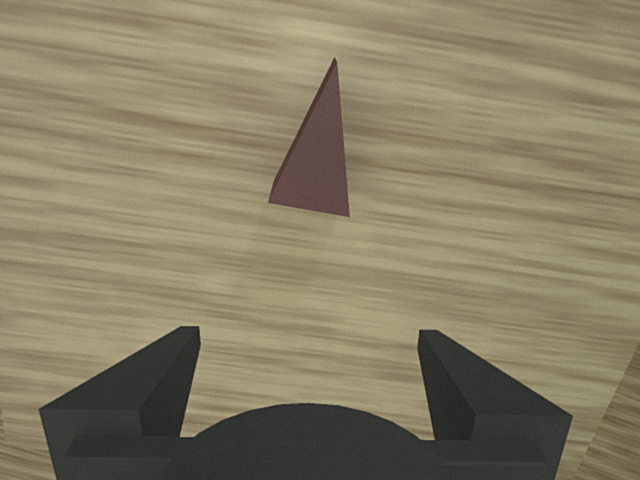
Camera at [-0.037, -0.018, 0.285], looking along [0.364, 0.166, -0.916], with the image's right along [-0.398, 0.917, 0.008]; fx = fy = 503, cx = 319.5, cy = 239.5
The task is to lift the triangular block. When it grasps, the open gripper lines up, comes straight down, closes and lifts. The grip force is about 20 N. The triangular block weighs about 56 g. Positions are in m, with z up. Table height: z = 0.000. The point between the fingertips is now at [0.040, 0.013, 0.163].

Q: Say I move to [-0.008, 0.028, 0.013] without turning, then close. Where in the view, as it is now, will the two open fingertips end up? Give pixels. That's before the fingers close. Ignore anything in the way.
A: [313, 112] and [431, 115]

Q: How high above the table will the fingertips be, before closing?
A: 0.013 m

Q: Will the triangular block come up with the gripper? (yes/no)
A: no

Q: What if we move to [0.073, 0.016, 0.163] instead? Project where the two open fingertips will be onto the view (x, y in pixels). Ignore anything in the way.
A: [174, 418] and [375, 421]

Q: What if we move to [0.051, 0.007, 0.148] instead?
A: [182, 327] and [377, 330]

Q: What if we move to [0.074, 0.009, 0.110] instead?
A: [190, 320] and [345, 322]

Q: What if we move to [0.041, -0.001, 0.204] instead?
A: [88, 430] and [391, 433]

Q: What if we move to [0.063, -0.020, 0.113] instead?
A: [124, 277] and [289, 279]

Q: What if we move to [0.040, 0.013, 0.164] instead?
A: [199, 336] and [418, 340]

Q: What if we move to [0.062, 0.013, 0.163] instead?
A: [177, 391] and [384, 394]

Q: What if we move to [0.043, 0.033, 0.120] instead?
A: [271, 291] and [439, 294]
